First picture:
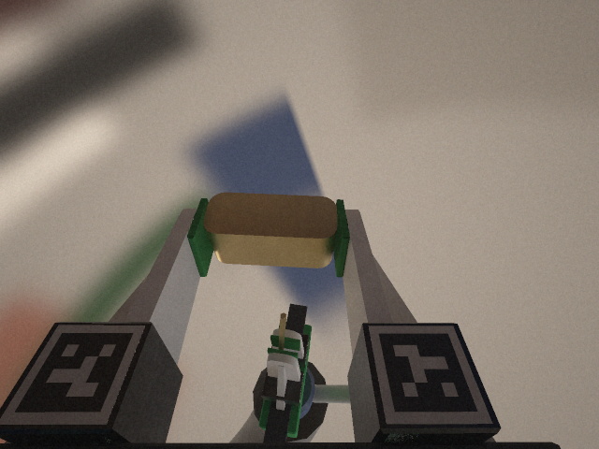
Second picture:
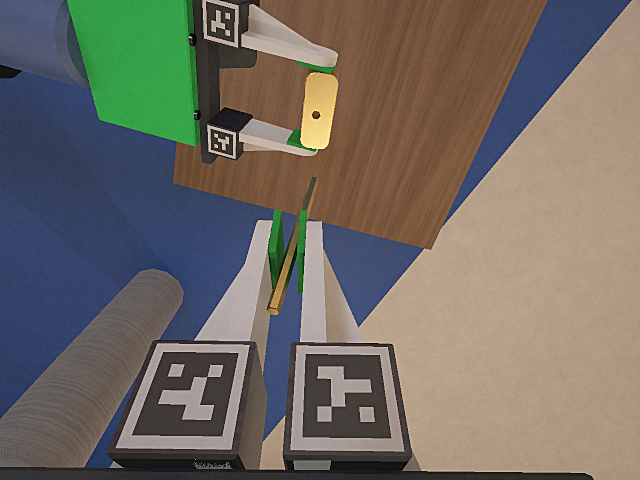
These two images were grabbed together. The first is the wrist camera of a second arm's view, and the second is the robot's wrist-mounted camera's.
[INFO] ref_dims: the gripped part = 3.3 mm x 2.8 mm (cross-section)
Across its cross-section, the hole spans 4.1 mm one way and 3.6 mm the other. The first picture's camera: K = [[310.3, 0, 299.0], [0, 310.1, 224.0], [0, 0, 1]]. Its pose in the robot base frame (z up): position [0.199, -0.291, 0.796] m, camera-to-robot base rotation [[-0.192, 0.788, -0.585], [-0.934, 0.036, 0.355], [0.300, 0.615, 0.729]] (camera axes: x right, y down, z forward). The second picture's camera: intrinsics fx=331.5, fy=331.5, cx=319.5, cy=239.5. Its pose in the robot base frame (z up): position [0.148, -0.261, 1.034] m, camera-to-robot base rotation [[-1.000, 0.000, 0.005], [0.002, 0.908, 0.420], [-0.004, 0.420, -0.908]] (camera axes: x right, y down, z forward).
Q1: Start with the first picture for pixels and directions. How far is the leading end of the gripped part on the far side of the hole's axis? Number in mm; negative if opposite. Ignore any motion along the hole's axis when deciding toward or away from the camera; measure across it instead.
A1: -0.3
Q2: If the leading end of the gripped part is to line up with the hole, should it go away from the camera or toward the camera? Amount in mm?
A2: Away, 0.3 mm
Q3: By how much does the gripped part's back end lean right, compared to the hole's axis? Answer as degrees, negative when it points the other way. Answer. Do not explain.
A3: -5
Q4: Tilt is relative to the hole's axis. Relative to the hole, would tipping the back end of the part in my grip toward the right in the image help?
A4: Yes
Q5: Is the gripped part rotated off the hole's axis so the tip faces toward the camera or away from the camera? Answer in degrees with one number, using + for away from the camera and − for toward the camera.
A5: 8
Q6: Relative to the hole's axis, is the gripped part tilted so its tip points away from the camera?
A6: Yes
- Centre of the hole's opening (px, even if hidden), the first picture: (272, 248)
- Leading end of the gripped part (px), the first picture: (283, 315)
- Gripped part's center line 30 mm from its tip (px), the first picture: (281, 344)
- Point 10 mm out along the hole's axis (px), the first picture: (274, 264)
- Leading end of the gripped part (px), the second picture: (314, 180)
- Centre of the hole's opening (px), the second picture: (316, 115)
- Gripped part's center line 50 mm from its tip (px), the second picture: (275, 302)
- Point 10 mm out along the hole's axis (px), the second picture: (315, 124)
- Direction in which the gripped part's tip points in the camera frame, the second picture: [0.17, -0.70, 0.70]
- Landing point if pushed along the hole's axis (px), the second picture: (316, 112)
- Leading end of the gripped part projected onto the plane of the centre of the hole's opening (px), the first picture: (276, 248)
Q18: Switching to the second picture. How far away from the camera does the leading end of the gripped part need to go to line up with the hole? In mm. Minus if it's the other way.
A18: 1.2
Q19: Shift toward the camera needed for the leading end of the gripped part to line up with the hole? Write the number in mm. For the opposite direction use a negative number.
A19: -1.2
